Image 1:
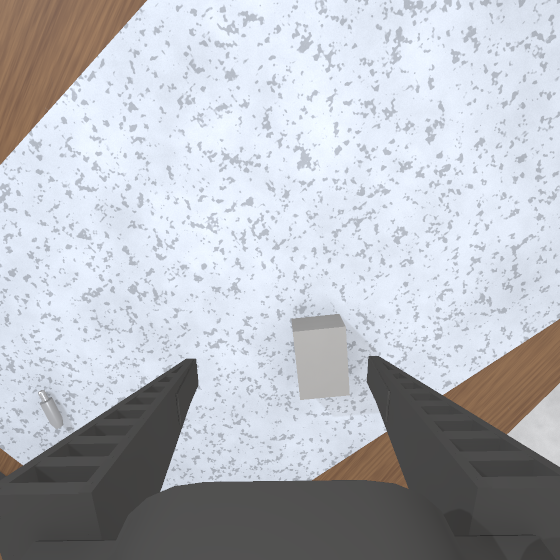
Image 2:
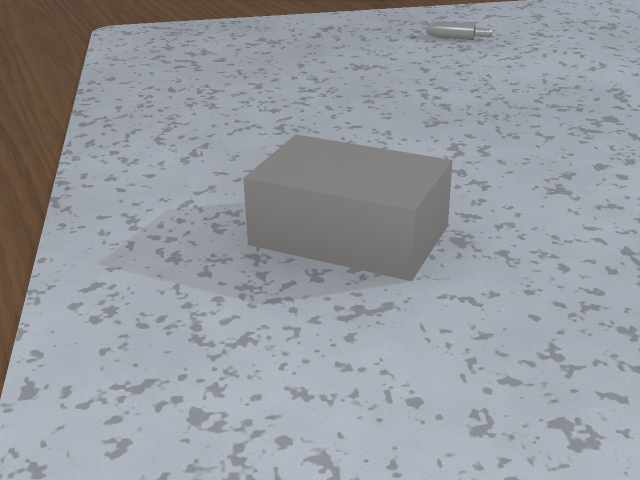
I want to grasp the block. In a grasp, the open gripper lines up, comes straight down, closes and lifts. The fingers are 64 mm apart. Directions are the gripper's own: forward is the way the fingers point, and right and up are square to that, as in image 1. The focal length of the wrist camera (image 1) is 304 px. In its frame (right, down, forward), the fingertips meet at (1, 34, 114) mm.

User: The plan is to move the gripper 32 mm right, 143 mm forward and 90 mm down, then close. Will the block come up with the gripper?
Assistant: Yes

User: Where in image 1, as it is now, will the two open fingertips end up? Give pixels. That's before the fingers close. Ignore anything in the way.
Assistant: (282, 372) and (352, 371)

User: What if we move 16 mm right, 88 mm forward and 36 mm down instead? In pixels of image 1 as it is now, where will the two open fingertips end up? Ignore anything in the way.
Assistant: (258, 346) and (351, 345)

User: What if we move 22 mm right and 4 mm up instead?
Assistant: (254, 360) and (426, 357)
